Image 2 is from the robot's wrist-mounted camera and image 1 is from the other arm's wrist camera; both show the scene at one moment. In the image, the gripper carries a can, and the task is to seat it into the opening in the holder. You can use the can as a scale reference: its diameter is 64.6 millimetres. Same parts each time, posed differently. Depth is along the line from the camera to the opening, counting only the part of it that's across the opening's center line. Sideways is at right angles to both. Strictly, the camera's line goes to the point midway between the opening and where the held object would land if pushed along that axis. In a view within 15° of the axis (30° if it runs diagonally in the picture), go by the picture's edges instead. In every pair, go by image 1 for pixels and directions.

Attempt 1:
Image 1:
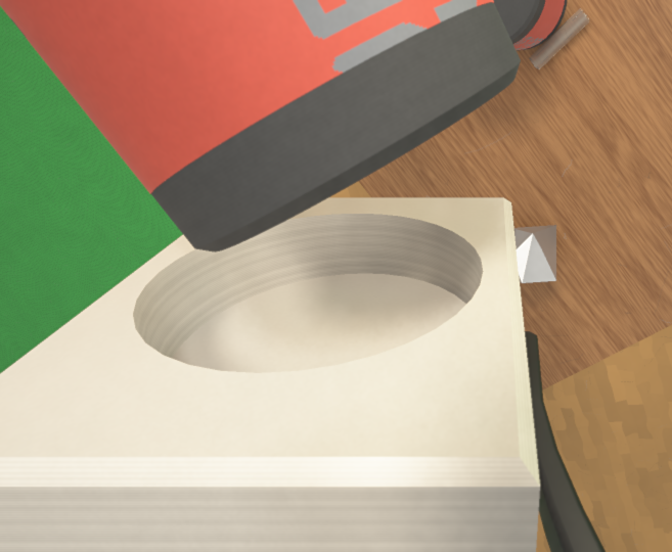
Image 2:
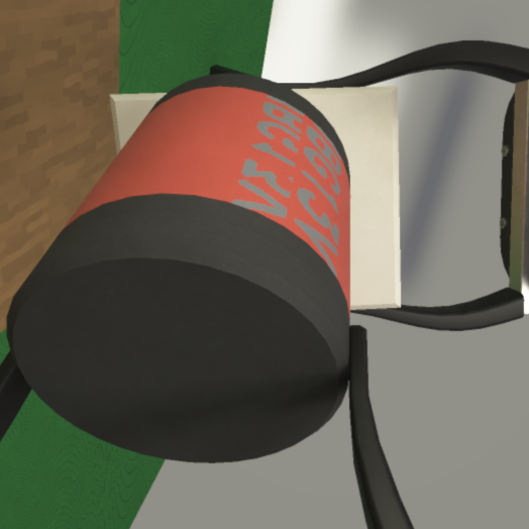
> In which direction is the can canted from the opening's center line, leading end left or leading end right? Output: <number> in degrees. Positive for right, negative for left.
25
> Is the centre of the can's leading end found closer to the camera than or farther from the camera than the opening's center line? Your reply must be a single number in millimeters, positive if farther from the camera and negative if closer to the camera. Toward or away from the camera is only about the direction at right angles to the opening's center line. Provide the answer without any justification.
-3.5
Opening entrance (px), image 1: (321, 271)
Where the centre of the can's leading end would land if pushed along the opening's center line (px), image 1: (379, 271)
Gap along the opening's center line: 23.1 mm

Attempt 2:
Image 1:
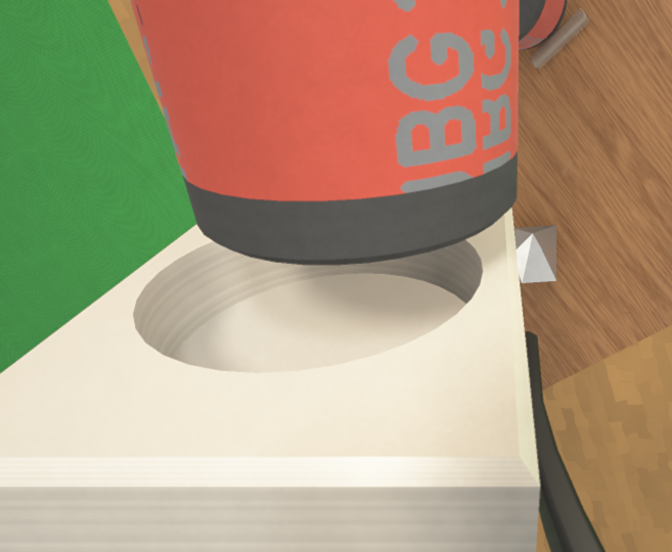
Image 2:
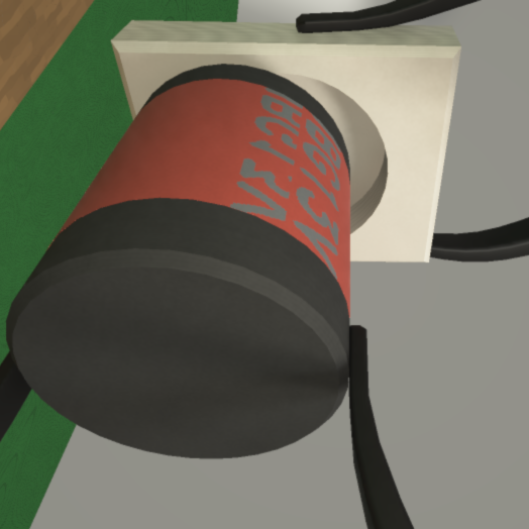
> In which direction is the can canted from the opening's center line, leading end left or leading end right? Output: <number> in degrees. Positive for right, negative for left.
1
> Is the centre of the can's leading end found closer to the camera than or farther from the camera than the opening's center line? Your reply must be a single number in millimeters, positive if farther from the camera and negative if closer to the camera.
9.2
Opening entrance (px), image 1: (321, 271)
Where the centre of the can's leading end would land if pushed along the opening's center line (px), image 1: (371, 246)
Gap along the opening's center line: 10.6 mm

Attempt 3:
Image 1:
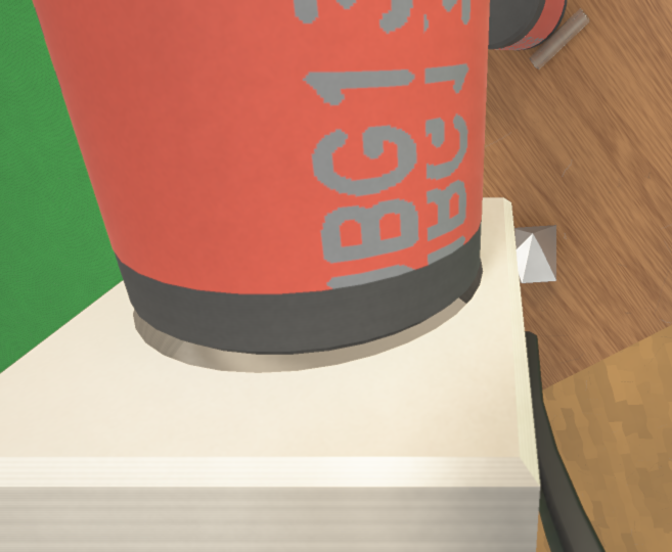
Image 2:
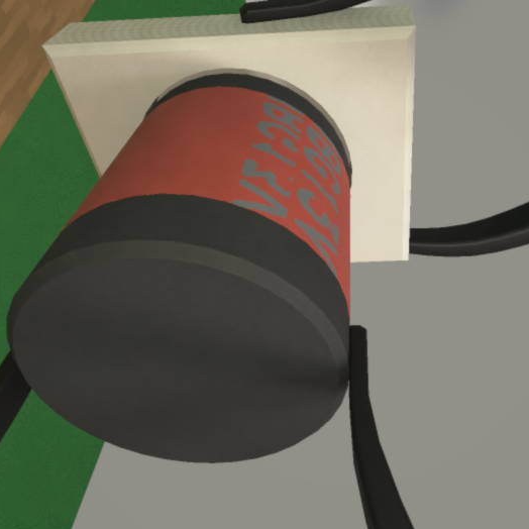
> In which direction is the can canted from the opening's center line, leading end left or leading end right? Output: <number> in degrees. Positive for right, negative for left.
-2
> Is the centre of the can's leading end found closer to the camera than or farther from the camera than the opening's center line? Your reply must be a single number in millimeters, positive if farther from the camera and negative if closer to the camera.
0.0
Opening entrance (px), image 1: (321, 271)
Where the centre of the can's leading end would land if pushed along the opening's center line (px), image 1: (321, 271)
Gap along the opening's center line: 1.4 mm

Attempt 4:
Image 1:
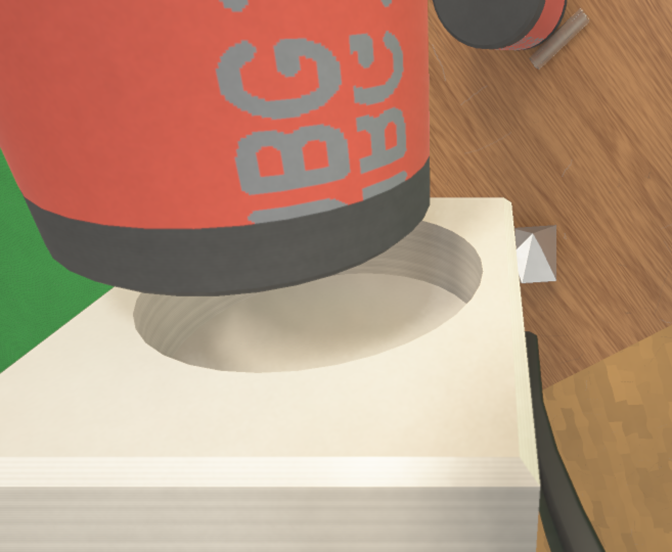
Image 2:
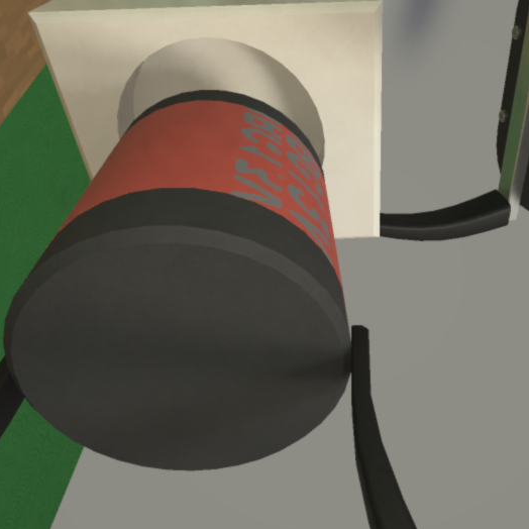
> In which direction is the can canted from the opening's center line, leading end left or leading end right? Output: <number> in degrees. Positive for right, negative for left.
-1
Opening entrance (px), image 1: (321, 271)
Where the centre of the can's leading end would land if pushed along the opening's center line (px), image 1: (274, 272)
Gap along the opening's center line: 13.9 mm

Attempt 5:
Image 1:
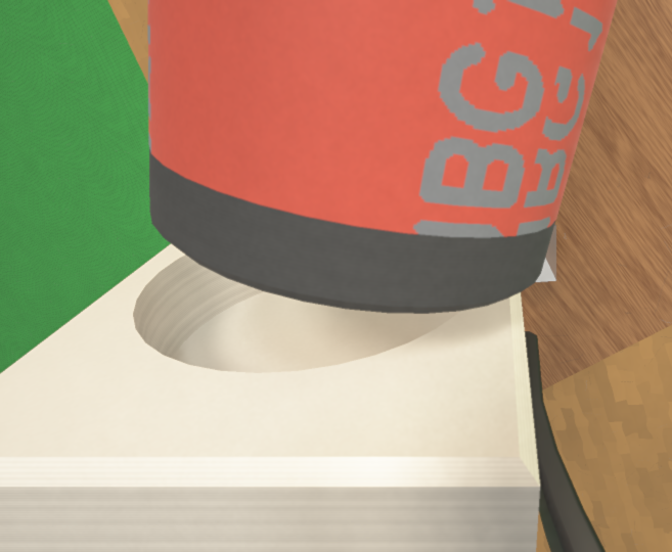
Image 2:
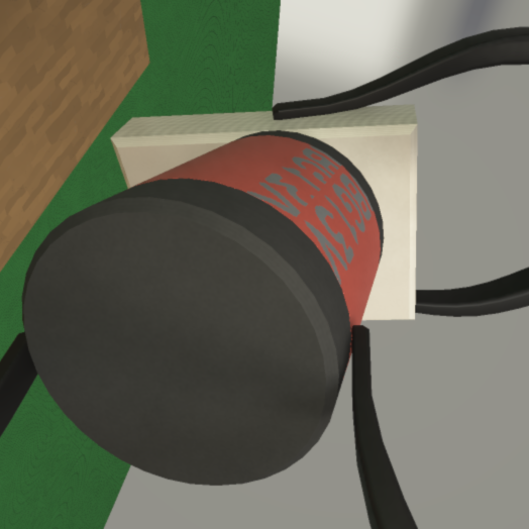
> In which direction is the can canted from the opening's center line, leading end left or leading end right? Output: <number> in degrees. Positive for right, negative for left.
-14
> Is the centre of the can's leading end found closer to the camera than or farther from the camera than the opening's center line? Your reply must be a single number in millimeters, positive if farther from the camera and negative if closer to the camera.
-11.3
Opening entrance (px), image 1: (321, 271)
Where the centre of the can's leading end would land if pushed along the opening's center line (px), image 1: (371, 291)
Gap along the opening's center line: 11.6 mm
